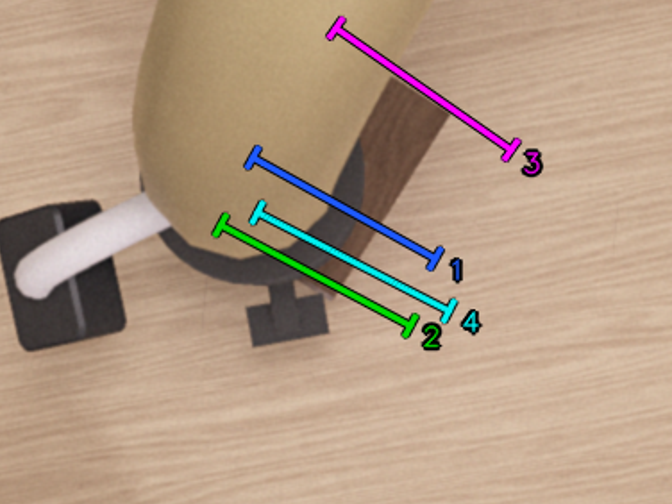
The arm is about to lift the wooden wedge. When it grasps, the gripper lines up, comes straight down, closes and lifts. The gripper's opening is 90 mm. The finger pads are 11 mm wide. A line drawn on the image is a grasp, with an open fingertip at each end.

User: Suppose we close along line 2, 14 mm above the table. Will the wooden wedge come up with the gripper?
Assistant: Yes.
